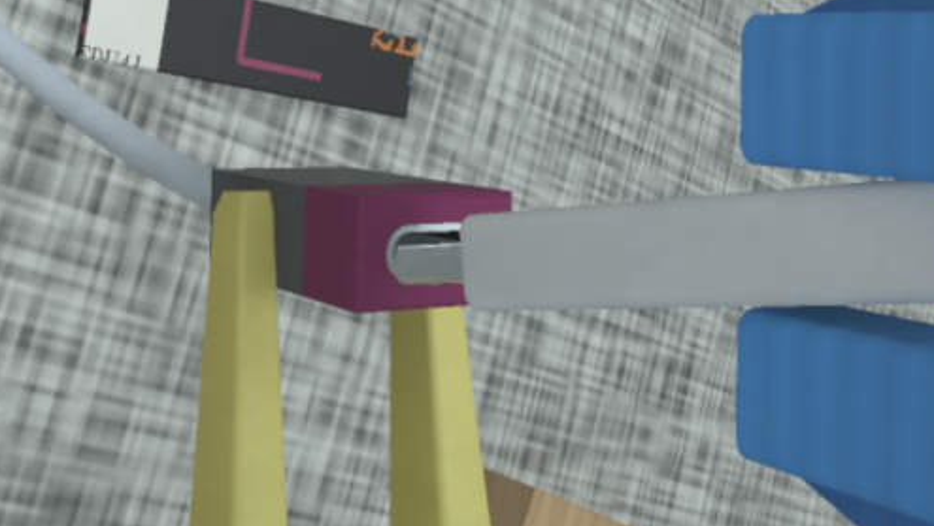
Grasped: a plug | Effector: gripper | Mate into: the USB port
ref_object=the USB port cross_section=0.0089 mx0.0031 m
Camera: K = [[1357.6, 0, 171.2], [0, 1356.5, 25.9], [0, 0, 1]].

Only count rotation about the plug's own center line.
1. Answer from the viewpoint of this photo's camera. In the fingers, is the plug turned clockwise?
yes

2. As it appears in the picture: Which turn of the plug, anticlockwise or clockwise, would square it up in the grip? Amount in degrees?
3.4° anticlockwise

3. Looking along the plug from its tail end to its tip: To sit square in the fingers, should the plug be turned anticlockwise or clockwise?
anticlockwise
